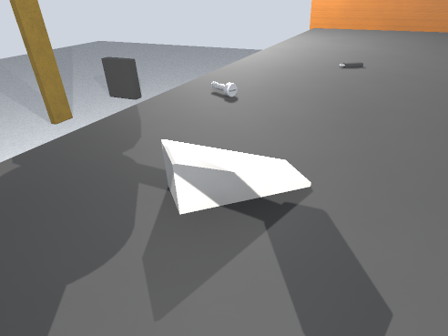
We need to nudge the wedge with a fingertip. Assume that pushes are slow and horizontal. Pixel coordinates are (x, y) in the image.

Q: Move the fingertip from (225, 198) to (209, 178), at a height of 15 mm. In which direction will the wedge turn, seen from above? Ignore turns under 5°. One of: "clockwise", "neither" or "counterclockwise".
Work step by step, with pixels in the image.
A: In the image, it goes mostly up.
The center of mass is at (220, 174). Projected to the push's height, it's at (220, 168).
The push's line passes left of the center of mass.
Pushing up, left of the center of mass, turns it clockwise.
Answer: clockwise
